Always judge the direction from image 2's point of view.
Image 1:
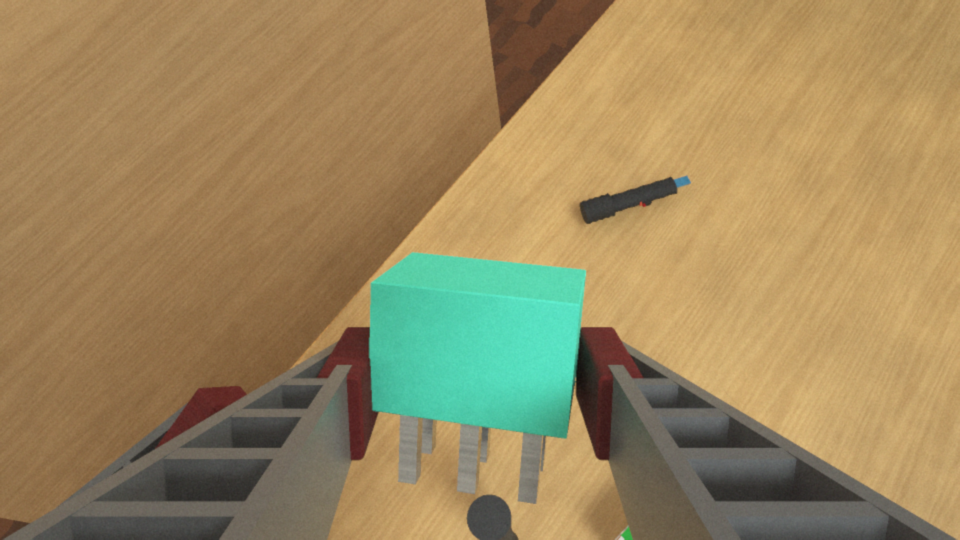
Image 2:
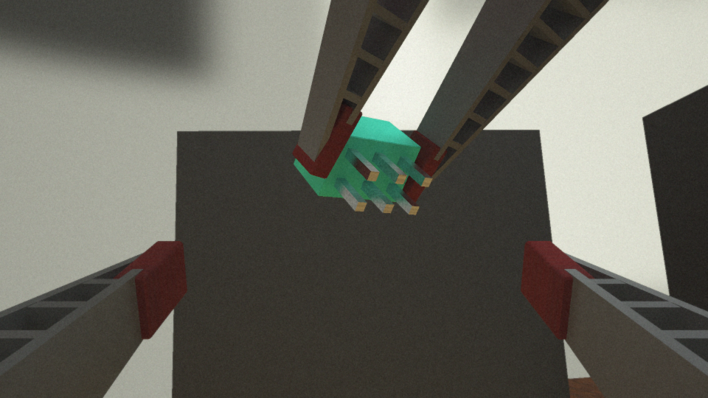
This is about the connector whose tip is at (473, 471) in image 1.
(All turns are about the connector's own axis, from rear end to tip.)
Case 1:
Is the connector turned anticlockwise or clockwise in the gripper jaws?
anticlockwise
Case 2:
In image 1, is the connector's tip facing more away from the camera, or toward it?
away
